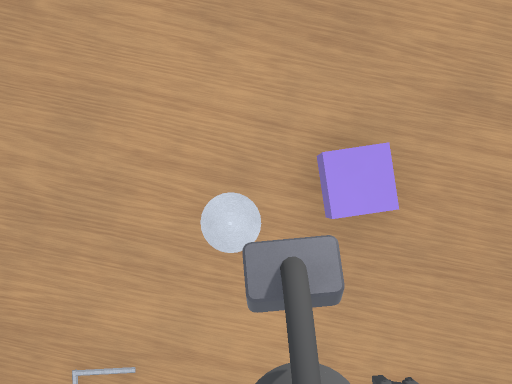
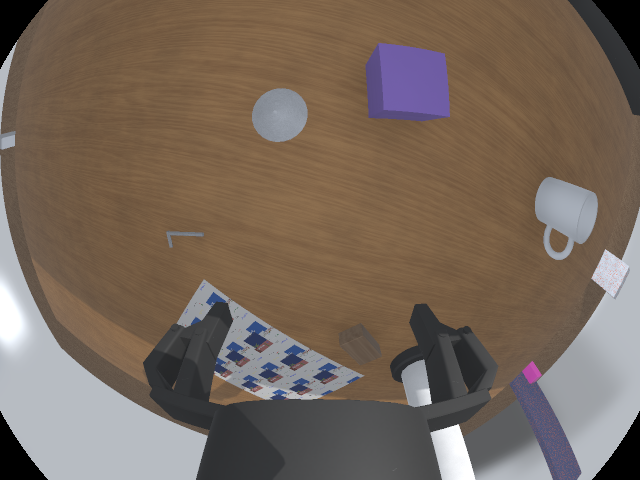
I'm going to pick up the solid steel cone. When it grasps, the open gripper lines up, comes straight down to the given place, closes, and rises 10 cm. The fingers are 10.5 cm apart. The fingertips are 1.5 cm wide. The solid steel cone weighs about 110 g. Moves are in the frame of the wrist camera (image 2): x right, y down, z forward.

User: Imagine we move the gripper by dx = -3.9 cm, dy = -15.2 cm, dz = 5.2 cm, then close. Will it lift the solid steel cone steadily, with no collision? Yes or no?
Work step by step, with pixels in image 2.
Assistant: Open fingertips: (220, 119) and (336, 112)
Their height above the table: 1.0 cm
Way in: clear.
The fingers overlap it by 0.8 cm from their tips.
They meet a corner or a slope.
That's too steep for friction to hold.
Answer: No

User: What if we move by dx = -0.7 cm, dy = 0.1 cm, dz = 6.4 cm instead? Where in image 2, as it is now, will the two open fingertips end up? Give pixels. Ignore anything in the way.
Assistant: (251, 289) and (375, 291)

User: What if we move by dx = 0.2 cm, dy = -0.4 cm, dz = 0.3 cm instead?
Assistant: (234, 305) and (413, 306)

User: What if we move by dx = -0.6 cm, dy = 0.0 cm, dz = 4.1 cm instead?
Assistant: (243, 295) and (383, 297)
